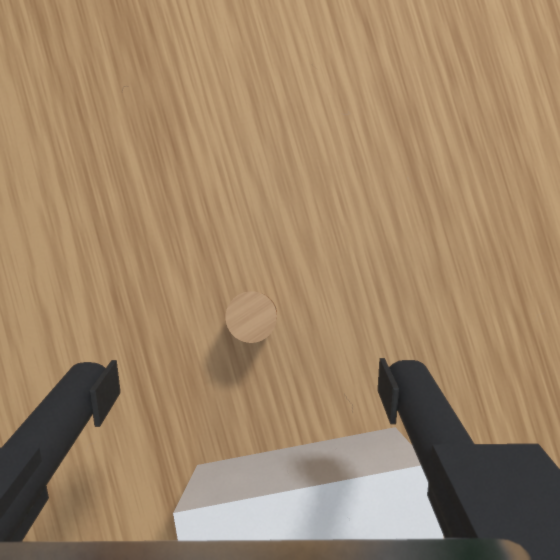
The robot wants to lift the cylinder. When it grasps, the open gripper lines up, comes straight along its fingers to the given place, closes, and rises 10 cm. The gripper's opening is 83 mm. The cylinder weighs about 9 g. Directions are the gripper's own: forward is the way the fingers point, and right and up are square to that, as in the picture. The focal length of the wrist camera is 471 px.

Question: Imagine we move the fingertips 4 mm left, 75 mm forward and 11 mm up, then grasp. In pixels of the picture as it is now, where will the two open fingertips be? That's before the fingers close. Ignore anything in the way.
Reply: (160, 274) and (339, 273)

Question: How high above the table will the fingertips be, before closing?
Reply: 24 mm

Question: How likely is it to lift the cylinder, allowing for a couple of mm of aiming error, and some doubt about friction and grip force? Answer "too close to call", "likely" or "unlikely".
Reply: unlikely
